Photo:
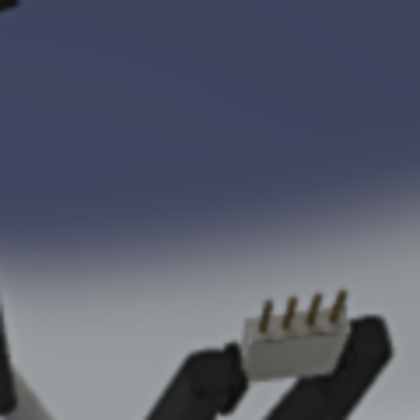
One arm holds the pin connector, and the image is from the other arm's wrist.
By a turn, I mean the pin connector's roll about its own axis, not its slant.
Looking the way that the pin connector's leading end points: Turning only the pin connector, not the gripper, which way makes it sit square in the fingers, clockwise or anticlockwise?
clockwise
